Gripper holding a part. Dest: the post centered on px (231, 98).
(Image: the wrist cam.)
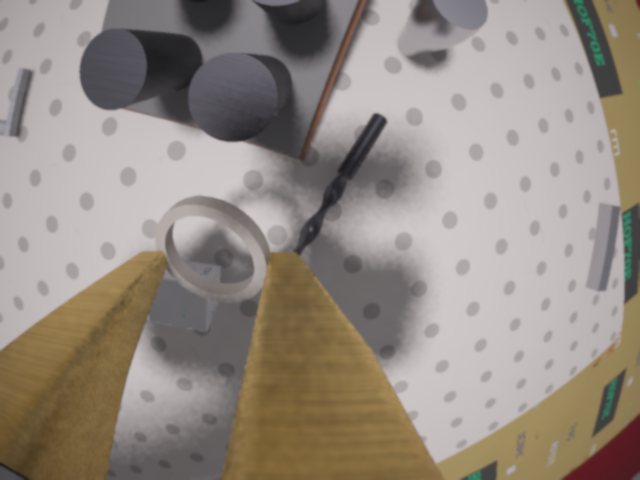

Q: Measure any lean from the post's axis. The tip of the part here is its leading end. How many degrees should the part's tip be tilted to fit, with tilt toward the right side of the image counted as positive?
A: -8°
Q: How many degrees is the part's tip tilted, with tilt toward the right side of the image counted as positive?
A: 8°
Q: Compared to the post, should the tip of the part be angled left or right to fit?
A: Left.
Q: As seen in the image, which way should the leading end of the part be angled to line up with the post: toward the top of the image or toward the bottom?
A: bottom
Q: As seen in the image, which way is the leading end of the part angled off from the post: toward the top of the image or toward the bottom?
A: top
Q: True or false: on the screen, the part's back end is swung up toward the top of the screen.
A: False
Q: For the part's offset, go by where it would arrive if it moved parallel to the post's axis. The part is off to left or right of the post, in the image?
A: Left
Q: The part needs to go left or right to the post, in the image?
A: Right
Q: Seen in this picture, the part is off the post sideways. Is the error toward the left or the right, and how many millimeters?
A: Toward the left, 7.7 mm
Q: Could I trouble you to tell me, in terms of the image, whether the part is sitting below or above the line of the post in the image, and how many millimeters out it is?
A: Below, 37.6 mm
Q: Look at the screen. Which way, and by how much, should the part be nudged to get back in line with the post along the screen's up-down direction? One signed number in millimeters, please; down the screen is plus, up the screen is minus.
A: -37.6 mm
